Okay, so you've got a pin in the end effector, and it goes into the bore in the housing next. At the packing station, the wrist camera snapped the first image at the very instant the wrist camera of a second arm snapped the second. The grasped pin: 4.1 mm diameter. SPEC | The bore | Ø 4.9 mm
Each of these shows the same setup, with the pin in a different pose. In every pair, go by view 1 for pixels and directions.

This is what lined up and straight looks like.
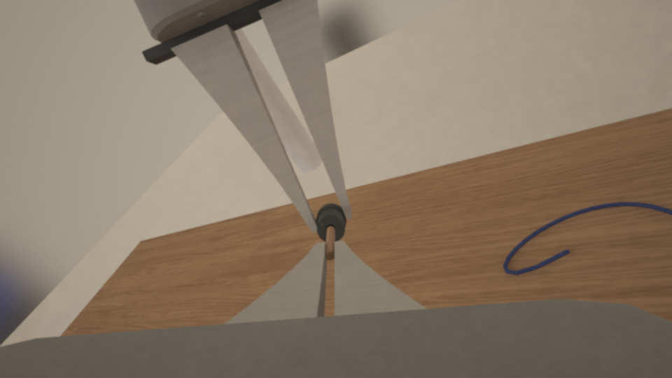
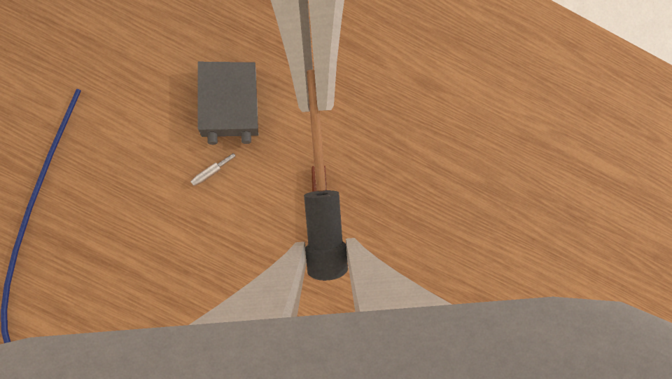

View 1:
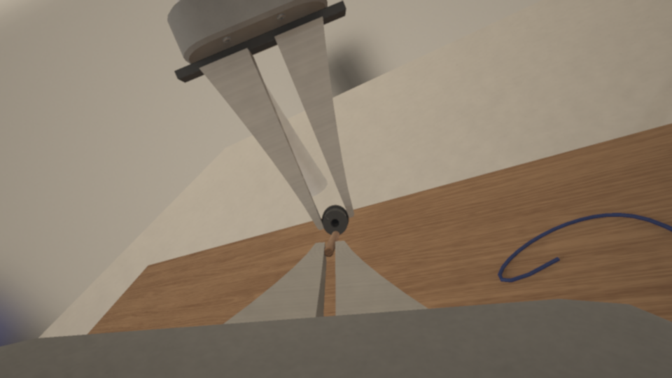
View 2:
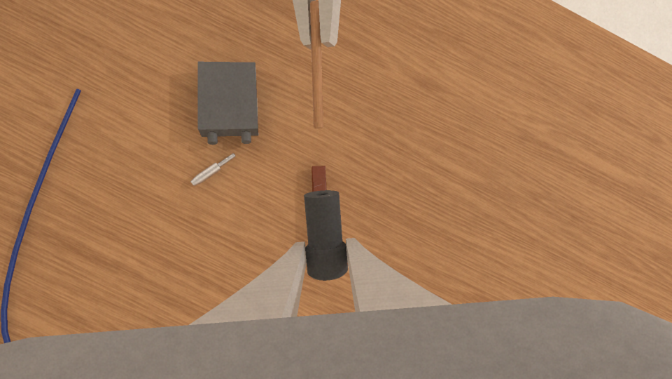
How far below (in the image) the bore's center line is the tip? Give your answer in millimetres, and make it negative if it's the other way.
3.3
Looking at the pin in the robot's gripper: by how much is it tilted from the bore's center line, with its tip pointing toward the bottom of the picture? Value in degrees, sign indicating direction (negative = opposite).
0

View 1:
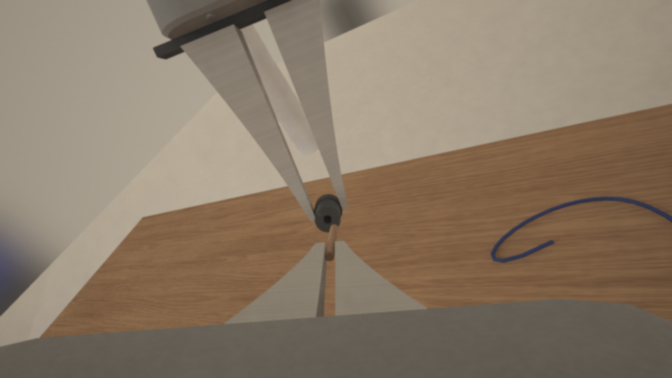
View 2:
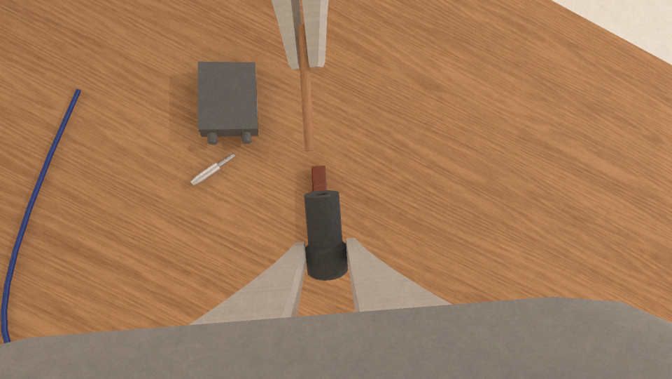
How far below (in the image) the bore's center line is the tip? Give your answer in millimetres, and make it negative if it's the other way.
-0.1
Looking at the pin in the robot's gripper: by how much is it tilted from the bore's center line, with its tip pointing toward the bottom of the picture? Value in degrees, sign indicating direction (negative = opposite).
1
